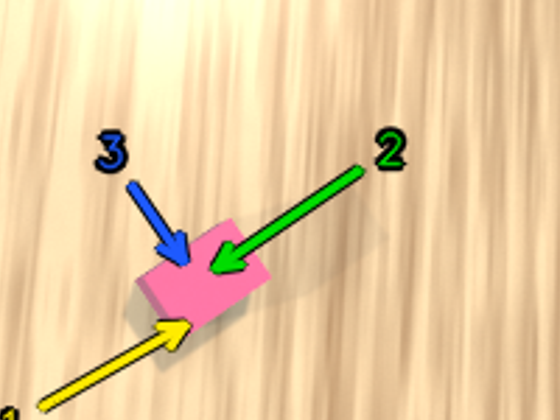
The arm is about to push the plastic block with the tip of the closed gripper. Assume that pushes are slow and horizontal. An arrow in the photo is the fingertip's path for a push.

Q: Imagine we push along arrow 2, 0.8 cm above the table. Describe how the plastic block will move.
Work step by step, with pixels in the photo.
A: The push goes from (358, 170) to (216, 267).
In the photo, it goes mostly left.
The center of mass is at (200, 278).
The push's line passes through the center of mass.
Pushing left, through the center of mass, slides it with almost no turn.
Answer: It slides along with almost no turn.
